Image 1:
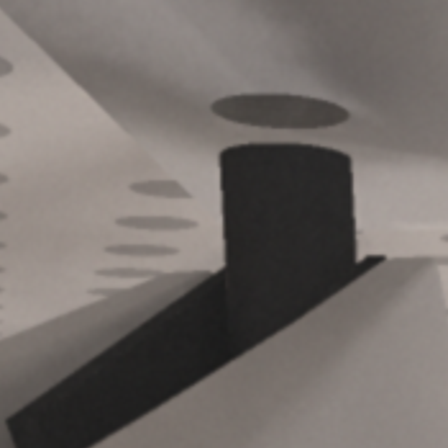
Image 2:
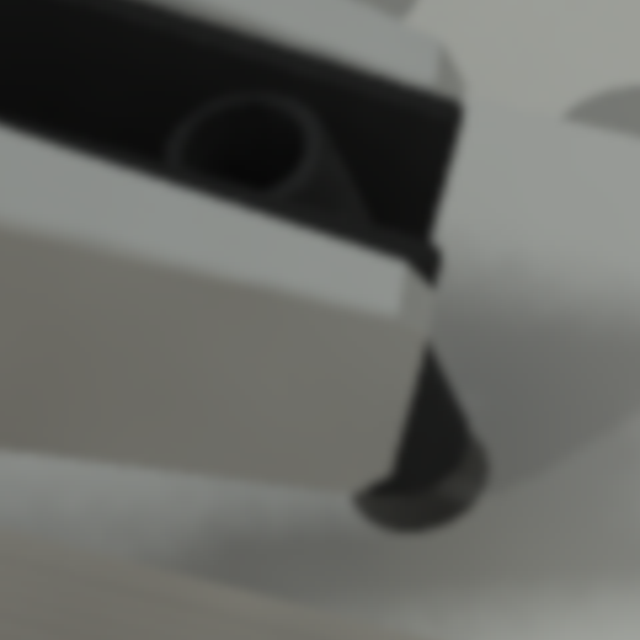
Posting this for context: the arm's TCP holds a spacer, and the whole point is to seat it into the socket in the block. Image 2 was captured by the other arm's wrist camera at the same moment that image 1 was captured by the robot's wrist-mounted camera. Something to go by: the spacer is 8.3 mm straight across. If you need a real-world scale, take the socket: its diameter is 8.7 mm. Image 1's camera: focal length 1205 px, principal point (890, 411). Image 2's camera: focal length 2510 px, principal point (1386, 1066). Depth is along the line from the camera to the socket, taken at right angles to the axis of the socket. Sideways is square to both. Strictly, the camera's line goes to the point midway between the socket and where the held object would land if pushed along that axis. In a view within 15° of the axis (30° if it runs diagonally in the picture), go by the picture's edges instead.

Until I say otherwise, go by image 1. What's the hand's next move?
It's lined up and straight, so push it straight in.
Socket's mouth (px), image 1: (281, 112)
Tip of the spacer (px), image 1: (286, 158)
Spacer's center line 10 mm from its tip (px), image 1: (294, 301)
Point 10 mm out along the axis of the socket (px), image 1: (289, 254)
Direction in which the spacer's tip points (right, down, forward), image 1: [-0.07, -1.00, 0.03]
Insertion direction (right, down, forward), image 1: [-0.07, -1.00, 0.03]
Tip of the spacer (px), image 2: (402, 440)
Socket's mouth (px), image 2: (418, 474)
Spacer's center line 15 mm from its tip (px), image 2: (312, 275)
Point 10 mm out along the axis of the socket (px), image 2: (363, 372)
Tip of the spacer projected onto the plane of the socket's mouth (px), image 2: (419, 472)
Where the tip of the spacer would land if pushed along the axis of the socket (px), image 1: (284, 112)
